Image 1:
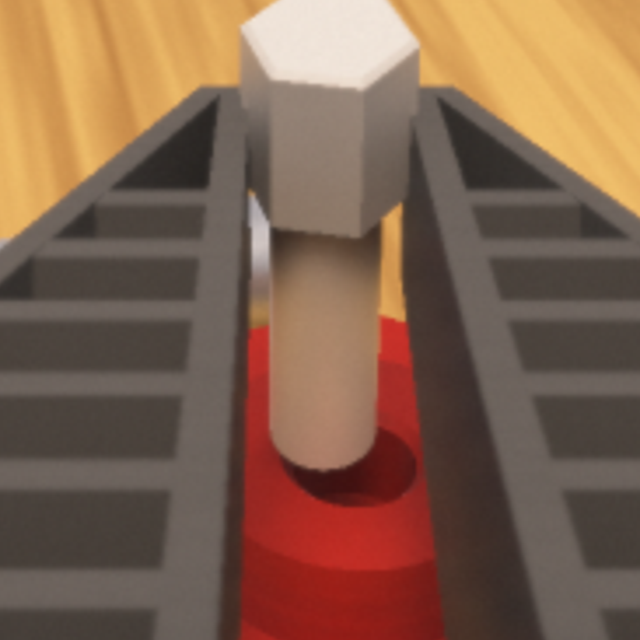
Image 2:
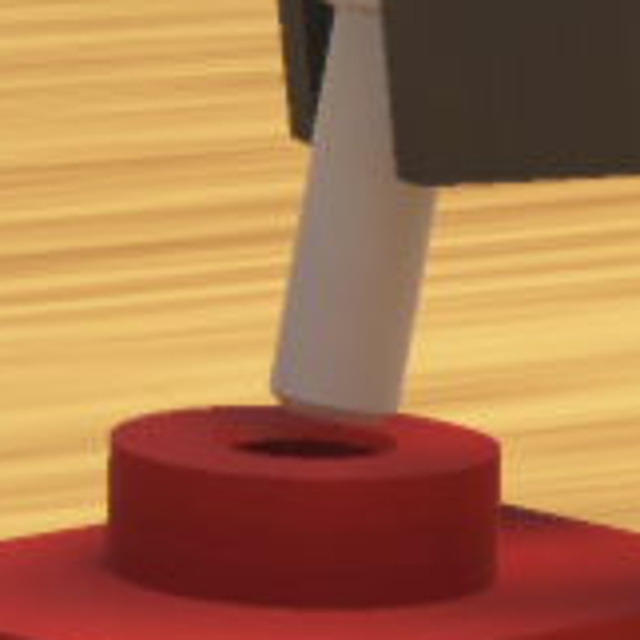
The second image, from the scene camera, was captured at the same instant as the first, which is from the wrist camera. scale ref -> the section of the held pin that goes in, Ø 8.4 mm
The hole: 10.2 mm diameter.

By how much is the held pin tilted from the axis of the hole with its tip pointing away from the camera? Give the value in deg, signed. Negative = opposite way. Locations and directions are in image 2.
-3

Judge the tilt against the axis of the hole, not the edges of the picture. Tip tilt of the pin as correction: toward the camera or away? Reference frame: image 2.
As correction, the tip should be tilted 3° away from the camera.

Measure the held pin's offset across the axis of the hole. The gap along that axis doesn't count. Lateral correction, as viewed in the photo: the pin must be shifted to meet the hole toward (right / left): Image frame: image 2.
Left

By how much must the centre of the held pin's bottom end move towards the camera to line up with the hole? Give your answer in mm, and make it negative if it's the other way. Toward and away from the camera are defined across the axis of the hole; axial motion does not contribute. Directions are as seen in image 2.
-2.1

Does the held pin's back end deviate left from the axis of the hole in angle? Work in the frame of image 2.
no

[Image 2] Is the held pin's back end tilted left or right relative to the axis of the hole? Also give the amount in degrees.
8° right
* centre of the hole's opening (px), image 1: (354, 455)
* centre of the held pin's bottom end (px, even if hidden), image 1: (322, 435)
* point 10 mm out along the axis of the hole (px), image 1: (358, 351)
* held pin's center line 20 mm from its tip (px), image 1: (325, 245)
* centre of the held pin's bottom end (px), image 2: (330, 413)
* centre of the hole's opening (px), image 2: (305, 440)
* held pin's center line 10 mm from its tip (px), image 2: (359, 258)
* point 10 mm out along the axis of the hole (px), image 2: (310, 285)
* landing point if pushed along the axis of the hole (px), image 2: (329, 448)
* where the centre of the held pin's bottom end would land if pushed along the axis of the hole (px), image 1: (321, 458)
